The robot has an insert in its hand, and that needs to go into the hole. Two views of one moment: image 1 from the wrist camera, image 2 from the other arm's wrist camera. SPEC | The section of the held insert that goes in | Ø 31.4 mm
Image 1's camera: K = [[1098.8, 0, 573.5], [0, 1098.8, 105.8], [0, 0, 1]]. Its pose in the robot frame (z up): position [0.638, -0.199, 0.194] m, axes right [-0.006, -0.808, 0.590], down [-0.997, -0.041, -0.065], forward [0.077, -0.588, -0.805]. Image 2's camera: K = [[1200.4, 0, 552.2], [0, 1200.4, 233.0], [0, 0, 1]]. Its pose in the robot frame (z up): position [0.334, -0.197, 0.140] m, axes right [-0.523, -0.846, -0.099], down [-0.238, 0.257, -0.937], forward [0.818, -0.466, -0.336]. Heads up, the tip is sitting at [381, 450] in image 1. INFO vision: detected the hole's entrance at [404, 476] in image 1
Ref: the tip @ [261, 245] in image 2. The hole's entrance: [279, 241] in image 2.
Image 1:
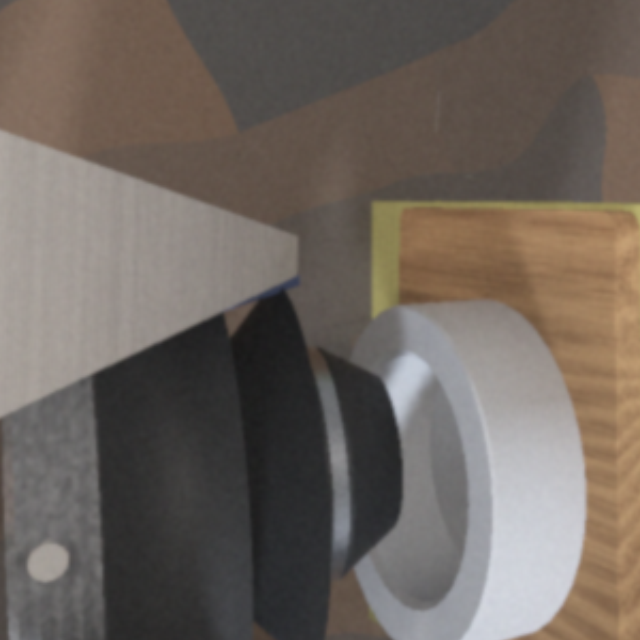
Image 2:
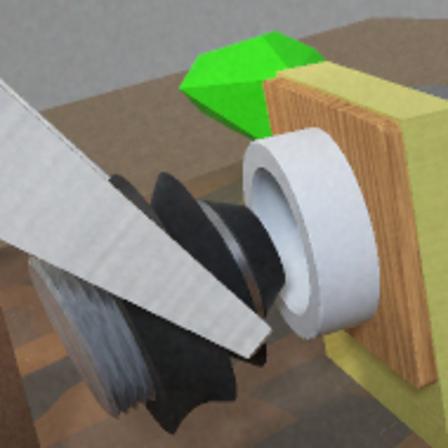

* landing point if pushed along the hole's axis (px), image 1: [401, 447]
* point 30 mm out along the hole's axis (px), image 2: [151, 276]
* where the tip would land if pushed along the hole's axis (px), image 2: [274, 242]
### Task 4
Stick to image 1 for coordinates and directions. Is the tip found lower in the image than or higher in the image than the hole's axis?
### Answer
higher
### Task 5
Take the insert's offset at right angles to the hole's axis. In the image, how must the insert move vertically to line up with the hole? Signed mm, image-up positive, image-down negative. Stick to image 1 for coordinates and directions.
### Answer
-4 mm
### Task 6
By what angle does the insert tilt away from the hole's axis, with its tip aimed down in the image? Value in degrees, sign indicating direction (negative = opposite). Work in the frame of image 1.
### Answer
-1
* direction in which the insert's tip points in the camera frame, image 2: [0.78, -0.43, 0.45]
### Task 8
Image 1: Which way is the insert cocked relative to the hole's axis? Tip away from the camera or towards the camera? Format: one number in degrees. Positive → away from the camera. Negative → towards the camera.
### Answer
-11
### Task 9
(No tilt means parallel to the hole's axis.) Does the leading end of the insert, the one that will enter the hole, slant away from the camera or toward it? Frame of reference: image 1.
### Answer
toward
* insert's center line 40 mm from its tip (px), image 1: [73, 504]
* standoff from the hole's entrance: 3 mm
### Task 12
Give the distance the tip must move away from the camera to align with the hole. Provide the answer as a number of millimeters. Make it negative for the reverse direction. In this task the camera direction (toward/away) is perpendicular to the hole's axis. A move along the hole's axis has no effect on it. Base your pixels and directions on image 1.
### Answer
0
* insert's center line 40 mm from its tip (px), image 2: [100, 325]
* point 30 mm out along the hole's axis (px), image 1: [193, 513]
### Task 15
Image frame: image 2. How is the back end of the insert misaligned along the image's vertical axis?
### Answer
Tilted down
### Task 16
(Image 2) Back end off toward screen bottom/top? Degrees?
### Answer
Toward screen bottom, 11°
